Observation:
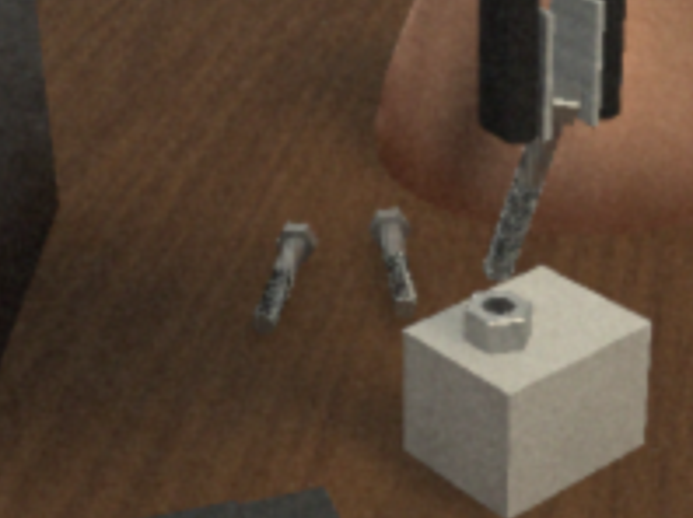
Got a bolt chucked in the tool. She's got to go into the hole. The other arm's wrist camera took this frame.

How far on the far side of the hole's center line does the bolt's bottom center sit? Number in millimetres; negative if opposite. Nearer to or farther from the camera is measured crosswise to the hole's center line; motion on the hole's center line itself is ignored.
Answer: -0.3
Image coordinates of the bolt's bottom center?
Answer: (496, 272)
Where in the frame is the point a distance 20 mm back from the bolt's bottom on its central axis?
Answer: (524, 191)
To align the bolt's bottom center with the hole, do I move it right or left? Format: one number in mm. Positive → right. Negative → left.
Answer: 0.5
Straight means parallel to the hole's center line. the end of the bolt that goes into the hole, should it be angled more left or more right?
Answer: right
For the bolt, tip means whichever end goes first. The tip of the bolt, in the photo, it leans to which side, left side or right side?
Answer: left
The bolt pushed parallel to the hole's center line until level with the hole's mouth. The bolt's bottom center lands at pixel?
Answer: (496, 306)
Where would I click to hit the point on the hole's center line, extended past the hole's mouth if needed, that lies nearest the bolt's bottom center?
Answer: (499, 272)
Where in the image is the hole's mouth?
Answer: (498, 305)
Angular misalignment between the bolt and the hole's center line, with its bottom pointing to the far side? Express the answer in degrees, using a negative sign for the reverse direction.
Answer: 4.4
